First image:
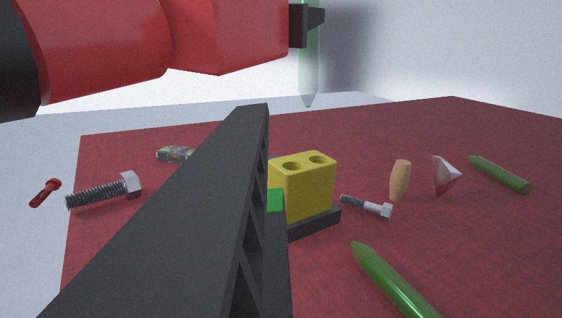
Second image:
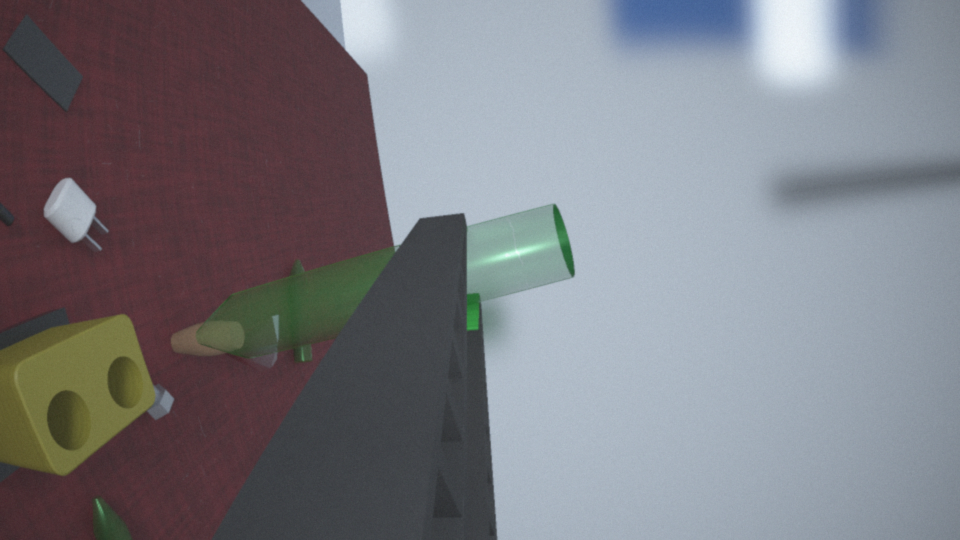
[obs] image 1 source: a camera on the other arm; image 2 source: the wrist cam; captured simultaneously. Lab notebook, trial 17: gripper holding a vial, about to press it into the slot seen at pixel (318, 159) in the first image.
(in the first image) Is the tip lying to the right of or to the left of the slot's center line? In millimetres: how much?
left, 16.4 mm
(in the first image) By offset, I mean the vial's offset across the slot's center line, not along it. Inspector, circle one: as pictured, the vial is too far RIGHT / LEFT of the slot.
Left
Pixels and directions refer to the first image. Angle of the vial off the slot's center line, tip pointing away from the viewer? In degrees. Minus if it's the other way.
-3.8
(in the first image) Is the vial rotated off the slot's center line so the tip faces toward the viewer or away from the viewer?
toward
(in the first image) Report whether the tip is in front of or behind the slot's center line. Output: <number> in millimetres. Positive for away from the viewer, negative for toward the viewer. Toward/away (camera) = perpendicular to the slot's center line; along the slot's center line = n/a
7.5
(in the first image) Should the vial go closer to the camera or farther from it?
Closer
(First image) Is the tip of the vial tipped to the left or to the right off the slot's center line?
right
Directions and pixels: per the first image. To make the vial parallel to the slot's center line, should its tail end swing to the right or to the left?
right
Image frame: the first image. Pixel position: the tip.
(307, 106)
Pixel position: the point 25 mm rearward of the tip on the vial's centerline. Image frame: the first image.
(308, 81)
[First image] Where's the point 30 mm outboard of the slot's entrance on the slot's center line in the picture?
(321, 133)
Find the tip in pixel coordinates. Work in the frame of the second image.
(200, 337)
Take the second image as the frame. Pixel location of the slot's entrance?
(125, 382)
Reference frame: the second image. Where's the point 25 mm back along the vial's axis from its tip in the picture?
(260, 321)
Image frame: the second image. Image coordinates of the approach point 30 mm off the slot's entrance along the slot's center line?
(176, 378)
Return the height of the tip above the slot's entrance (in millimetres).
54.4 mm
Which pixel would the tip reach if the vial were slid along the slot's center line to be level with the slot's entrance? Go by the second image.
(100, 350)
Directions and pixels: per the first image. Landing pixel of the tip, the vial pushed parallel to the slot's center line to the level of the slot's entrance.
(303, 155)
